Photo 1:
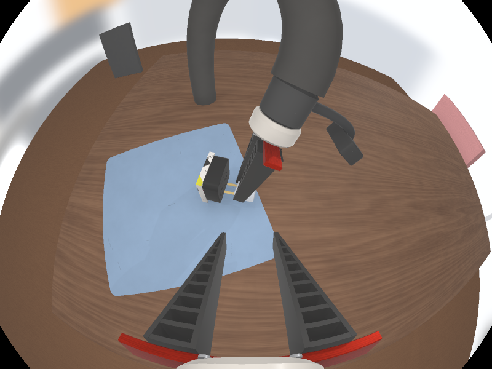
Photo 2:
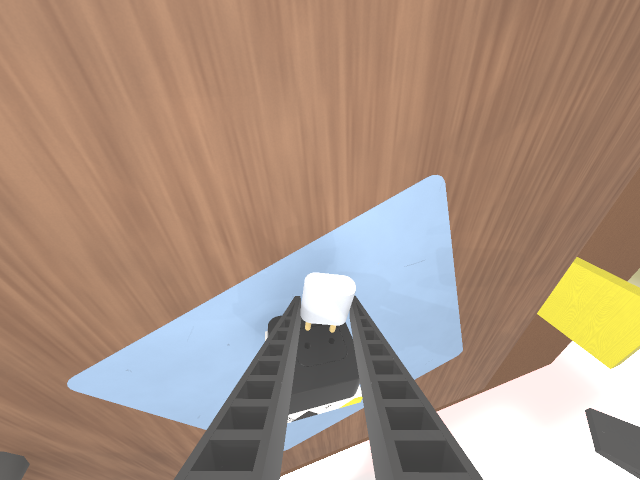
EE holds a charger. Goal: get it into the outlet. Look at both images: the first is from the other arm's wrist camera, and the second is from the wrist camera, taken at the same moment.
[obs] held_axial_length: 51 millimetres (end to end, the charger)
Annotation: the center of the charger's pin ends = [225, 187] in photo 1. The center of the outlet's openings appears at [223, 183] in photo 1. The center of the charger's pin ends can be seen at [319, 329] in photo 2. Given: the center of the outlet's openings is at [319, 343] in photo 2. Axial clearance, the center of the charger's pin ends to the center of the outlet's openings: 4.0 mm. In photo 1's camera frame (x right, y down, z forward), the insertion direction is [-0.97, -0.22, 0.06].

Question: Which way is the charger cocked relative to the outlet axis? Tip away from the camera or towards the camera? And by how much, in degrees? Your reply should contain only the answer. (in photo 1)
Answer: 4 degrees away
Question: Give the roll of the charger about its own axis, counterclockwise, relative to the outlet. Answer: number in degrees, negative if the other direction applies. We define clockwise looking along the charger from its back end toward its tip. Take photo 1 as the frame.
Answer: -16
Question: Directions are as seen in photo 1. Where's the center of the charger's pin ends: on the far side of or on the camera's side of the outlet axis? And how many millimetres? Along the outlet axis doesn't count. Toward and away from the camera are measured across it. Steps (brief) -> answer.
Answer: Photo 1: tip at [225, 187], outlet at [223, 183]
Photo 2: tip at [319, 329], outlet at [319, 343]
Let g be the gap along the axis, d the offset away from photo 1's camera, and s the offset downward in photo 1
s ≈ 5.6 mm
In photo 1 it looks 5.2 mm out along the axis: 0.98 g + 0.19 d = 5.2
In photo 2 it looks -2.0 mm across the axis (right is positive): -0.79 d + 0.61 s = -2.0
Solving: g = 4.0 mm, d = 6.9 mm
So: 6.9 mm to the far side
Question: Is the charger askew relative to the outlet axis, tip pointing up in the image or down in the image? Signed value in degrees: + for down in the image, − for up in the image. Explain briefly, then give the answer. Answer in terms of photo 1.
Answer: Tip at [225, 187]
50 mm back along its center line: [254, 193]
If it were straight, that would be at [254, 194]
The difference has a component of 1.0 px up in the image
At about 0.59 px/mm, that's 1.0 / 0.59 = 1.7 mm
Its back end leans asin(1.7 / 50) = 2° that way, so its tip points down in the image
So: 2
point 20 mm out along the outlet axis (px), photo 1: [235, 186]
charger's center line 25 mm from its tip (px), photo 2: [324, 308]
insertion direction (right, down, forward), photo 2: [-0.12, 0.86, 0.49]
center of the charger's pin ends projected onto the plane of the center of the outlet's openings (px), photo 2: [319, 332]
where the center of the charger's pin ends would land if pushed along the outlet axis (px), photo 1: [223, 187]
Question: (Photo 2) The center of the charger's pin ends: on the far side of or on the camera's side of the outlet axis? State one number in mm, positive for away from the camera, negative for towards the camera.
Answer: 8.7
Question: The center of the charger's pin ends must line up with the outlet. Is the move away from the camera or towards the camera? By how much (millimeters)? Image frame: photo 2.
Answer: 8.7 mm towards
